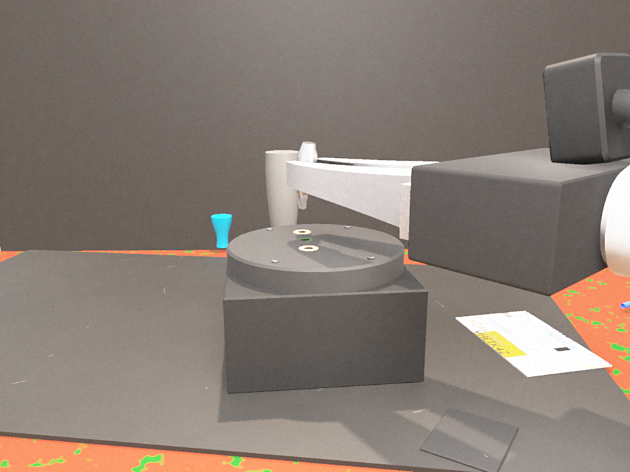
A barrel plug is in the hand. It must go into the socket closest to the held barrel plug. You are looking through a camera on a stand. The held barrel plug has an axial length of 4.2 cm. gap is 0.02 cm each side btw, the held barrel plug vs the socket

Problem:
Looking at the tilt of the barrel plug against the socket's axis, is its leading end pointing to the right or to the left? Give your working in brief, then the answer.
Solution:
Leading end at [301, 208]
30 mm back along its center line: [306, 162]
If it were straight, that would be at [301, 161]
The difference has a component of 5.5 px to the right
At about 1.63 px/mm, that's 5.5 / 1.63 = 3.4 mm
Its top leans asin(3.4 / 30) = 7° that way, so its leading end points to the left
Answer: left
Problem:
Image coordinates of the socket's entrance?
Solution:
[302, 231]
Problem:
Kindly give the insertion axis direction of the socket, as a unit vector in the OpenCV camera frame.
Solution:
[0.00, 0.97, 0.24]
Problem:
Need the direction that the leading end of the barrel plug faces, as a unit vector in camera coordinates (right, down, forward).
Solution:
[-0.11, 0.93, 0.35]
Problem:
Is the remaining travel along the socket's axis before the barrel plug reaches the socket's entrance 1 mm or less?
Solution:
no
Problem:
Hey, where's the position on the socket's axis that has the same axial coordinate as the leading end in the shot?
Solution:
[301, 208]
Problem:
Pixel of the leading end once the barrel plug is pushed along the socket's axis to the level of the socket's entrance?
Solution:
[301, 231]
